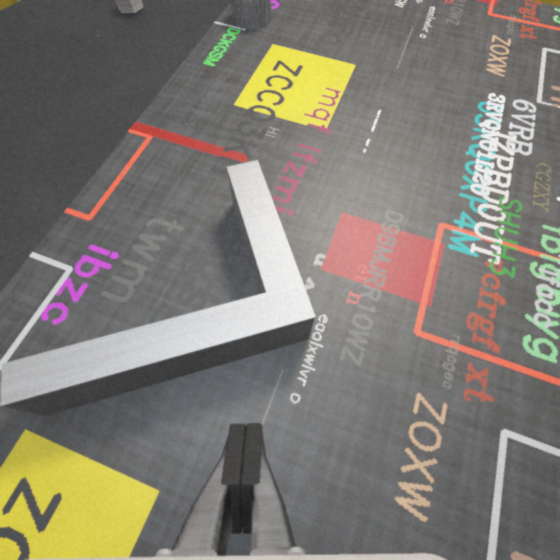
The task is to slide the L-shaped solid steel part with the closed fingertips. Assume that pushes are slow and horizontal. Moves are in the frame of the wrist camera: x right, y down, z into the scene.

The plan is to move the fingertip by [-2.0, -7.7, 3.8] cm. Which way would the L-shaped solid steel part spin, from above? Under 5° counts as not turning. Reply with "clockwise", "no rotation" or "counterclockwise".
counterclockwise
